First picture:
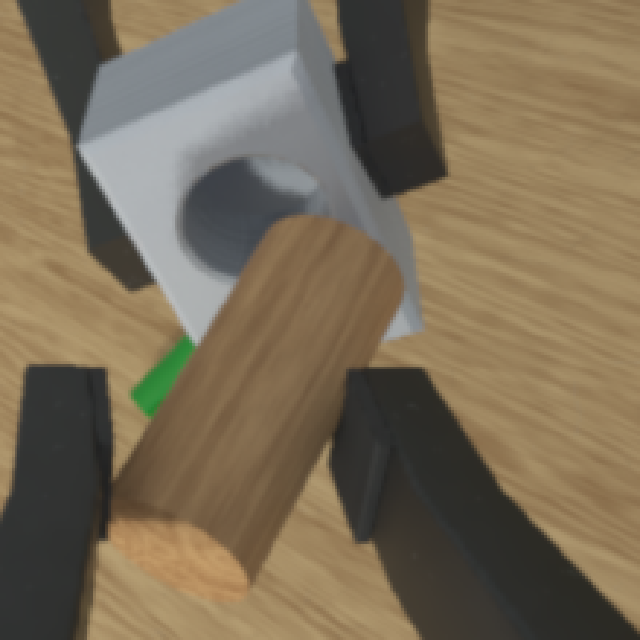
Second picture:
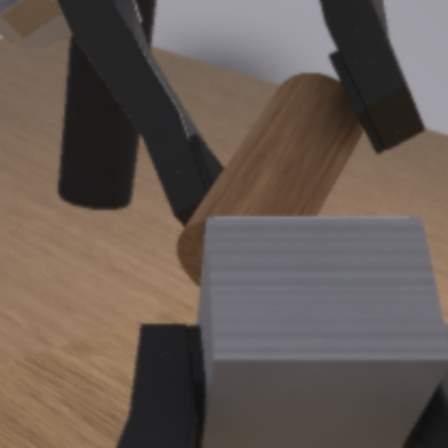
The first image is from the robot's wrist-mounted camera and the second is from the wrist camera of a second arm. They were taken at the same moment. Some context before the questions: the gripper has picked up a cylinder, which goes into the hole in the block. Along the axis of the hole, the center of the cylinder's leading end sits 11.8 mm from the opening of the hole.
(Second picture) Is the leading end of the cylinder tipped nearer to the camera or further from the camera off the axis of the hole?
nearer
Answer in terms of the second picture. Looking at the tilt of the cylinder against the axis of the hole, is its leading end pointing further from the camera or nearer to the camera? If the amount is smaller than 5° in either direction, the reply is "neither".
nearer
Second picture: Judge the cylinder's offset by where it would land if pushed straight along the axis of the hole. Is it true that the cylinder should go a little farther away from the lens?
No
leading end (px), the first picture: (331, 270)
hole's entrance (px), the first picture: (254, 224)
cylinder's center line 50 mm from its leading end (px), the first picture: (188, 520)
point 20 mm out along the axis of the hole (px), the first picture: (250, 294)
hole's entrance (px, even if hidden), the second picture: (284, 292)
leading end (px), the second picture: (226, 265)
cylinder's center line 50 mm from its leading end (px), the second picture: (309, 128)
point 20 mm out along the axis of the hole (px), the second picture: (276, 217)
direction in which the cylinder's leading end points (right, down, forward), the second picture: [-0.46, 0.74, -0.50]
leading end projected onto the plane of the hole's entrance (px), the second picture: (228, 309)
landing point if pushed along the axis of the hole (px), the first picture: (330, 229)
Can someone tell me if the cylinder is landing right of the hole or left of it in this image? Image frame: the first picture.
It's landing right of it.
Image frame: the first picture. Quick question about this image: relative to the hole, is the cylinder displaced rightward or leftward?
It's displaced rightward.
